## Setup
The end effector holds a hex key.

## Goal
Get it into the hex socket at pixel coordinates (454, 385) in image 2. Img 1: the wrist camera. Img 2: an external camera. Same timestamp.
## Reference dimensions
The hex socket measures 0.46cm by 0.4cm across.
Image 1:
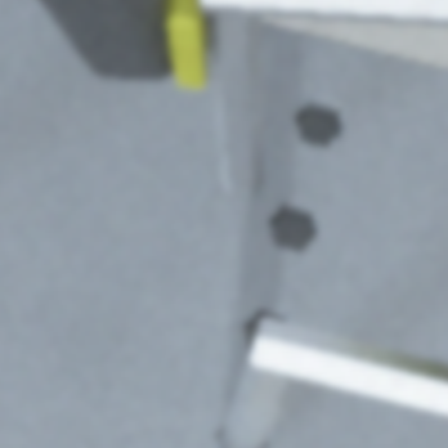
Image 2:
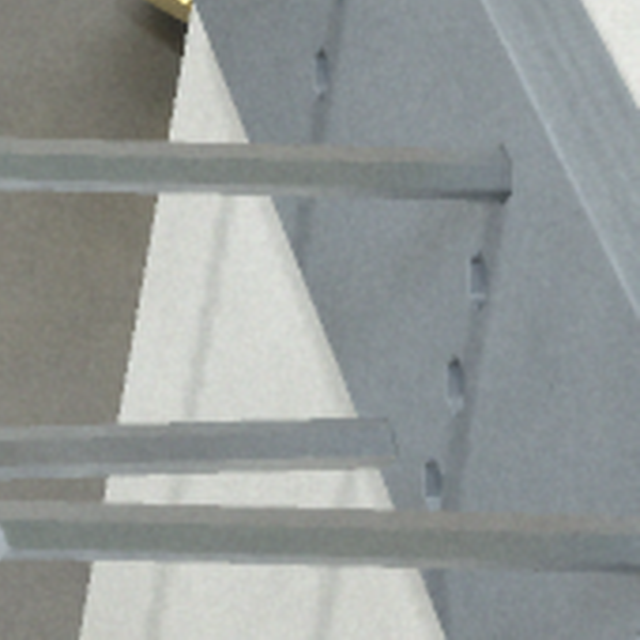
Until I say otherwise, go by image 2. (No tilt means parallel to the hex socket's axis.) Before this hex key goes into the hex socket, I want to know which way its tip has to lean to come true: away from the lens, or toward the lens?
Toward the lens
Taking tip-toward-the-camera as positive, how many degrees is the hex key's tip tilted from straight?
-3.5 degrees
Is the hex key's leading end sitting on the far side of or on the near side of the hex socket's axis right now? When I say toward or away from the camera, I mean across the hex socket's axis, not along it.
near side
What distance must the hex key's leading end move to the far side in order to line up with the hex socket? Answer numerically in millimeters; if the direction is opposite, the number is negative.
3.4
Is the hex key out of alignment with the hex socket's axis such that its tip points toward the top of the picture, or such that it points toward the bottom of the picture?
up
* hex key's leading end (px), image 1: (243, 181)
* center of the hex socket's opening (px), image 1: (294, 227)
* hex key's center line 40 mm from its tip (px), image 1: (235, 37)
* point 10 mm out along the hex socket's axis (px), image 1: (303, 201)
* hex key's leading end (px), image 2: (389, 442)
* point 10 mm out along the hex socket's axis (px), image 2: (323, 382)
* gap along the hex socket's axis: 6.2 mm
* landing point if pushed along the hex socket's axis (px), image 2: (471, 444)
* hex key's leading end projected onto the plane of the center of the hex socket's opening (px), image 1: (238, 198)
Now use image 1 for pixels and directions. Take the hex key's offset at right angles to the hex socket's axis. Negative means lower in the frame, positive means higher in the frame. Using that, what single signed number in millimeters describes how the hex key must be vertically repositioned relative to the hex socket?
-2.5 mm
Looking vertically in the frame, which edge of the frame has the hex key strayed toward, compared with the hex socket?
The top edge
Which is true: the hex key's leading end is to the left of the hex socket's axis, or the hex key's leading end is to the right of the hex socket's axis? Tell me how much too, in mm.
left, 4.9 mm
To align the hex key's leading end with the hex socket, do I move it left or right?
right
